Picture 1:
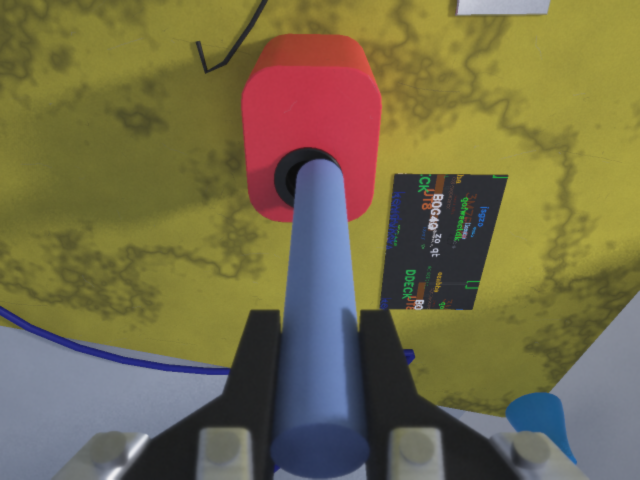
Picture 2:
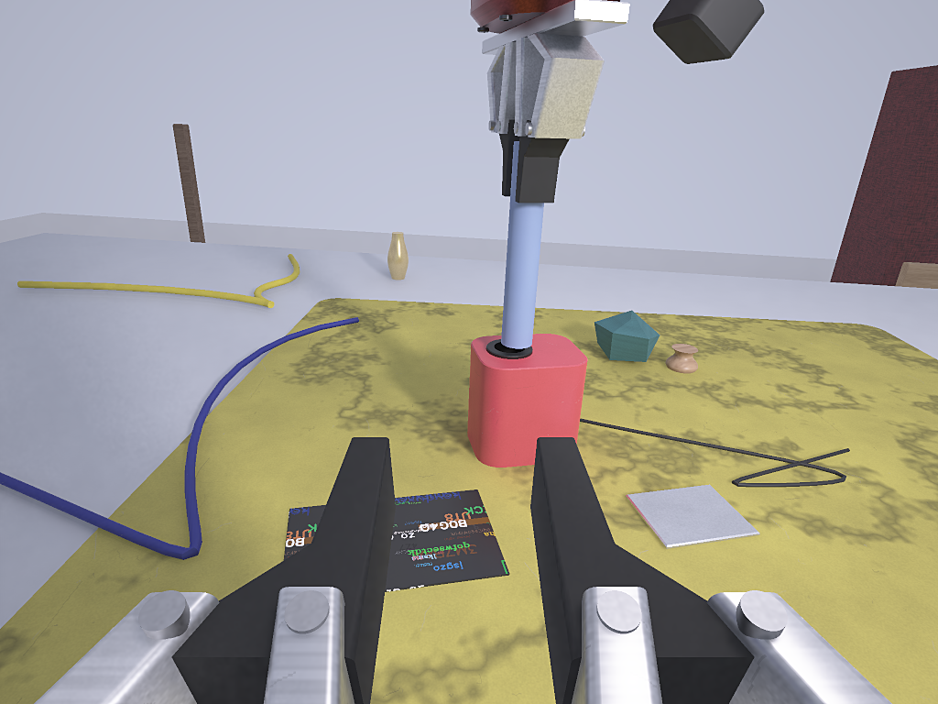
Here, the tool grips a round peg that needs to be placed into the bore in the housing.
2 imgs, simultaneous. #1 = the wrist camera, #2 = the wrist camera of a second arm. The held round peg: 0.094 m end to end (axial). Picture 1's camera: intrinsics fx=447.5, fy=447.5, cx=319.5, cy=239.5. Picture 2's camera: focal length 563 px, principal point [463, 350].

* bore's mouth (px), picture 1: [308, 181]
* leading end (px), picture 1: [319, 181]
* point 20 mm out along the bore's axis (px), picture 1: [307, 211]
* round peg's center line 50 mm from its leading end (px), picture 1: [319, 275]
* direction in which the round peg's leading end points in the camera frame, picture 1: [0.00, -0.56, 0.83]
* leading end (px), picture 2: [516, 342]
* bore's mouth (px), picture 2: [509, 347]
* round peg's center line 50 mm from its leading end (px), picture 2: [523, 243]
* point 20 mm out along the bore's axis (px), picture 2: [512, 309]
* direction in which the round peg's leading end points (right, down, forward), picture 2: [-0.03, 0.92, 0.38]
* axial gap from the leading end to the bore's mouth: 3.8 mm
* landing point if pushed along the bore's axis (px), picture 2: [515, 349]
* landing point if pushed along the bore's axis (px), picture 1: [319, 176]

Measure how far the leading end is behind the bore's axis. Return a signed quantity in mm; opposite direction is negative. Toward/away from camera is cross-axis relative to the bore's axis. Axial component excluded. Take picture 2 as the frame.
-3.0

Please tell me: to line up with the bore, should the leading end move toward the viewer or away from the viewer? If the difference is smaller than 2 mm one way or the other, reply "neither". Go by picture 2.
away

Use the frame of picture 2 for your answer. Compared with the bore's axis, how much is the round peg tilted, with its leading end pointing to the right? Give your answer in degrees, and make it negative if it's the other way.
0

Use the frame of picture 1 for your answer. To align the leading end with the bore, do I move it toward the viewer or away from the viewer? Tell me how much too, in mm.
away, 2.3 mm

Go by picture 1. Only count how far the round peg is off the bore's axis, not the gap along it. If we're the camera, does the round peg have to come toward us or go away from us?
away from us

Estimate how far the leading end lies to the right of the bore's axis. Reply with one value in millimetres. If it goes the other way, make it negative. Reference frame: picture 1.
3.8
